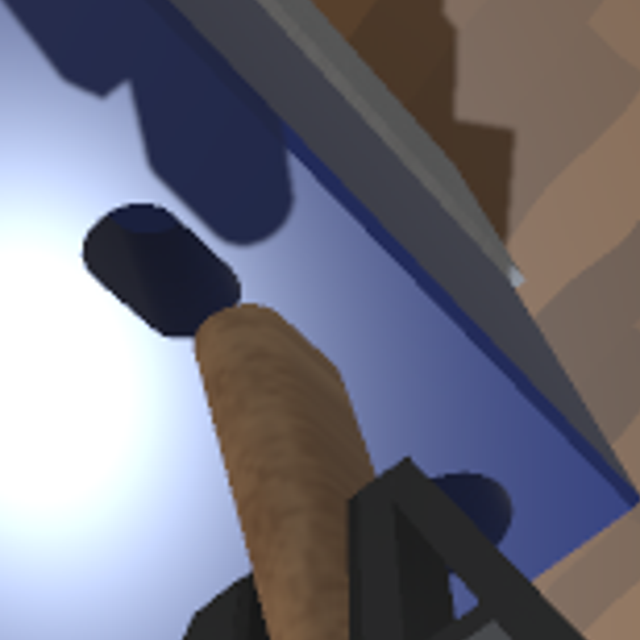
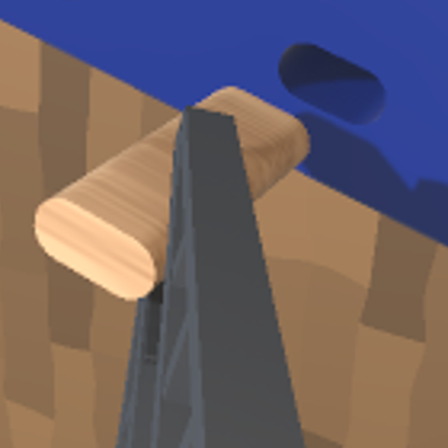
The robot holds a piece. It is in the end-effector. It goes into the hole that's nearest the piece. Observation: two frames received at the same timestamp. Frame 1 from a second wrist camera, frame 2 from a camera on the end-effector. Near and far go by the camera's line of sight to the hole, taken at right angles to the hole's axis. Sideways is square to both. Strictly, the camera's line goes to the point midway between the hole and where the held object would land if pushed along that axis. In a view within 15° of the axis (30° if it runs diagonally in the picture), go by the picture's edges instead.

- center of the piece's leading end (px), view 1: (269, 365)
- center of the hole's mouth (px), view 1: (163, 273)
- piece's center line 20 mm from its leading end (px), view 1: (327, 554)
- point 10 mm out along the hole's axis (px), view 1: (189, 345)
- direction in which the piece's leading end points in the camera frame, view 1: [-0.23, -0.64, 0.74]
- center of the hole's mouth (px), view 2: (331, 84)
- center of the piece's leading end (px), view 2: (258, 127)
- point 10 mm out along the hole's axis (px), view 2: (304, 111)
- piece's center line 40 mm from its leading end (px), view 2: (105, 240)
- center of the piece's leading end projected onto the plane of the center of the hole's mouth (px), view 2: (293, 93)
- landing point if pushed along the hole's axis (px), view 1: (233, 275)

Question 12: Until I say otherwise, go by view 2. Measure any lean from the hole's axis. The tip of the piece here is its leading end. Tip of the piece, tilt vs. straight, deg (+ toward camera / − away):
-3°

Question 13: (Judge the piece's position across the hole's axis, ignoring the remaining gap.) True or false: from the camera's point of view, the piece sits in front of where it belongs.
False

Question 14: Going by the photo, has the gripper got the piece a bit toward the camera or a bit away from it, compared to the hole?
A bit away from the camera, 5 mm.

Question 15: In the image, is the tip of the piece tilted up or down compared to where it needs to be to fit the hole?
down

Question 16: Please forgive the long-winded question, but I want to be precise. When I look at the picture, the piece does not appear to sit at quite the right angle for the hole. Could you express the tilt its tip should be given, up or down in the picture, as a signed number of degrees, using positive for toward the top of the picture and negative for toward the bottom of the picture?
+4°

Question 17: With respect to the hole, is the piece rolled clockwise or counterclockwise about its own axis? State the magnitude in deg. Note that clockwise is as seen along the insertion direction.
0 degrees
